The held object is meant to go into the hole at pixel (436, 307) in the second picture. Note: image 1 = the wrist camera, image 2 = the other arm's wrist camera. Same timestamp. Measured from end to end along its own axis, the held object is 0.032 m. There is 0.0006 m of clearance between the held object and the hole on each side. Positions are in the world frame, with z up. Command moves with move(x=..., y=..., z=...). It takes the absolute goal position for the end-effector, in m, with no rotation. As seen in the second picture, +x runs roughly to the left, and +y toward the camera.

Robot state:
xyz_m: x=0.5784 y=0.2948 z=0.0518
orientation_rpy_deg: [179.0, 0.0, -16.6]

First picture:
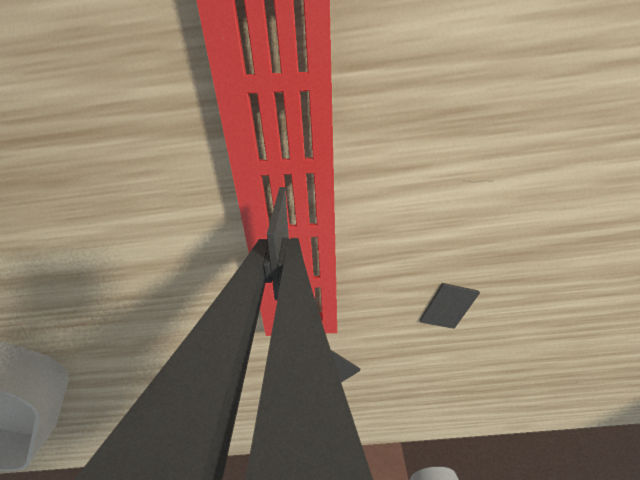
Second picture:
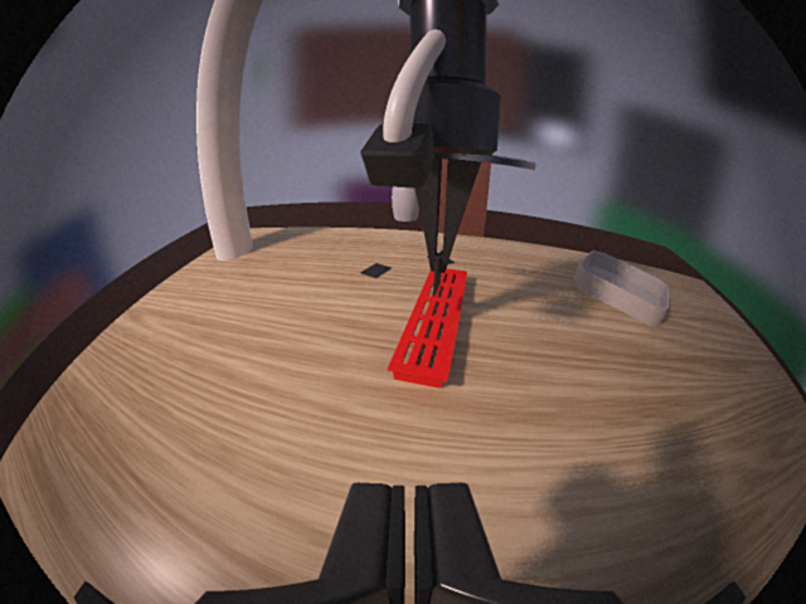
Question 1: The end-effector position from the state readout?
x=0.5784 y=0.2948 z=0.0518
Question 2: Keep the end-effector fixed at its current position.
move(x=0.5784, y=0.2948, z=0.0518)
